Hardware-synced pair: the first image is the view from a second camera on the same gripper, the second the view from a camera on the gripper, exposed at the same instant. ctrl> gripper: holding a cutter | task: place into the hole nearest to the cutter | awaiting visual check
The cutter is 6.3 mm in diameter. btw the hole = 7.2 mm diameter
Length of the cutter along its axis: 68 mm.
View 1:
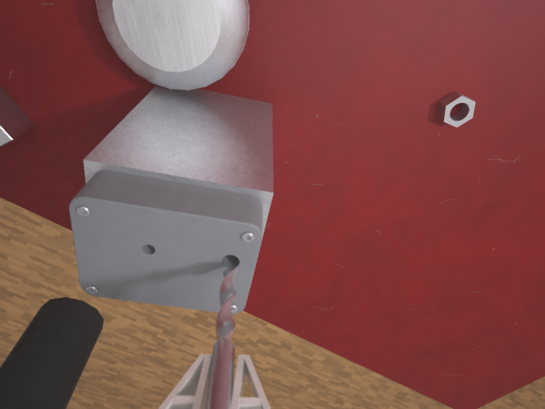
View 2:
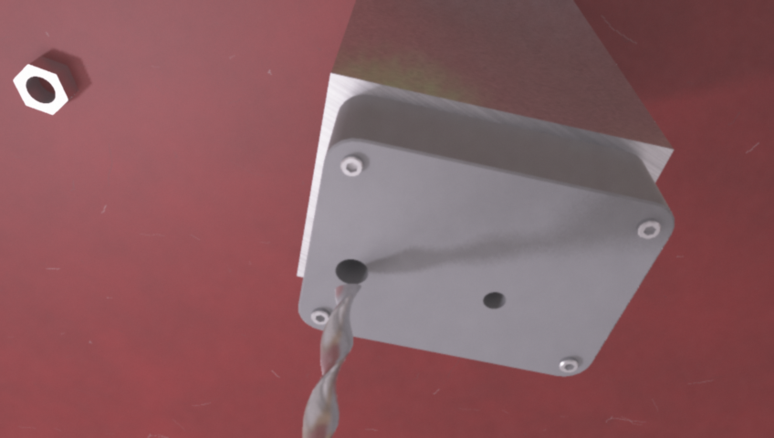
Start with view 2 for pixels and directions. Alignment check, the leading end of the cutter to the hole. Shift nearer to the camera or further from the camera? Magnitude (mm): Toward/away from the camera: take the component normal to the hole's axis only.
0.1 mm nearer
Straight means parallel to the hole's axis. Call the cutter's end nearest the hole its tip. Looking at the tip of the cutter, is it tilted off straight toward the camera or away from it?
Toward
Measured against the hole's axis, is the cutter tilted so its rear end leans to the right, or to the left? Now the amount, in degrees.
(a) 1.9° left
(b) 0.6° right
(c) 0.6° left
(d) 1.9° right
a
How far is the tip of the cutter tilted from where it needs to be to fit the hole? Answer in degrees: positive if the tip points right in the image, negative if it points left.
+1.9°
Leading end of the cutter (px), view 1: (230, 271)
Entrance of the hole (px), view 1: (230, 261)
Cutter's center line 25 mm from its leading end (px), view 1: (226, 316)
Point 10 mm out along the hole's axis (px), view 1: (228, 280)
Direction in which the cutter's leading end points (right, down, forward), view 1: [-0.07, -0.40, 0.91]
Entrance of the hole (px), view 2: (351, 271)
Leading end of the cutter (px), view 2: (348, 288)
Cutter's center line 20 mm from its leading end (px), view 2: (330, 373)
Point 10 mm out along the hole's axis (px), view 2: (346, 304)
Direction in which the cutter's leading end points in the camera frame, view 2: [0.12, -0.71, 0.69]
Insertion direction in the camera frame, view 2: [0.07, -0.58, 0.81]
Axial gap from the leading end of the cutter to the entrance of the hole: 5.3 mm
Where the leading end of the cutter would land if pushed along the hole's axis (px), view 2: (350, 271)
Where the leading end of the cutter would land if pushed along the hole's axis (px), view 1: (231, 261)
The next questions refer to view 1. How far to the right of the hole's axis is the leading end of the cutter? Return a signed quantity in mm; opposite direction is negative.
0.3
